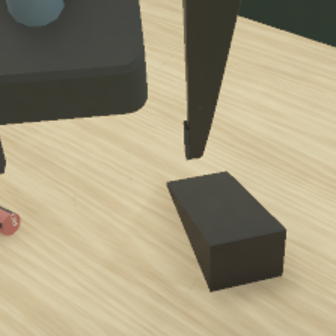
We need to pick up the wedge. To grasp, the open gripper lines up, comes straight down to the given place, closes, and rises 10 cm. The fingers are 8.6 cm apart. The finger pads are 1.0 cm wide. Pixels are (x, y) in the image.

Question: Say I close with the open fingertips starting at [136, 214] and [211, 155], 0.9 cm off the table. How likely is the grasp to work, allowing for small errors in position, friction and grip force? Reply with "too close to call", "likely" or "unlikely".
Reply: unlikely
